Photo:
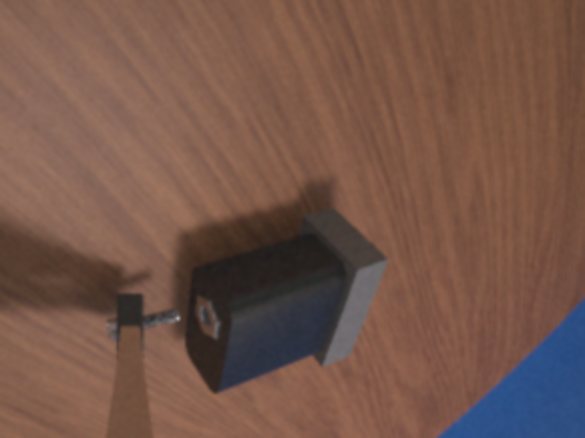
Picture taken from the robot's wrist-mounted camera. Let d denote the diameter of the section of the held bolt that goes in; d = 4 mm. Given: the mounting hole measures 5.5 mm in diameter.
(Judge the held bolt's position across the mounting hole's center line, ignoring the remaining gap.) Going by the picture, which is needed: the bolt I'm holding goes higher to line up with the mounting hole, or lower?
lower
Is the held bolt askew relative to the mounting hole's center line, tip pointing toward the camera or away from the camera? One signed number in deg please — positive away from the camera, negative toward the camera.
-6
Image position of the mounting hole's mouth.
(205, 317)
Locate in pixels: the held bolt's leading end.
(176, 314)
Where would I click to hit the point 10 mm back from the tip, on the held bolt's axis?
(142, 322)
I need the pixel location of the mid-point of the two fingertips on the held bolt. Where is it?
(130, 314)
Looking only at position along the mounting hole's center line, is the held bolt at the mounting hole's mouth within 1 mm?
no
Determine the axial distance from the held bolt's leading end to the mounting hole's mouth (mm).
8.8 mm
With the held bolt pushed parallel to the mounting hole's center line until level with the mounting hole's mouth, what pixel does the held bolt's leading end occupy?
(203, 305)
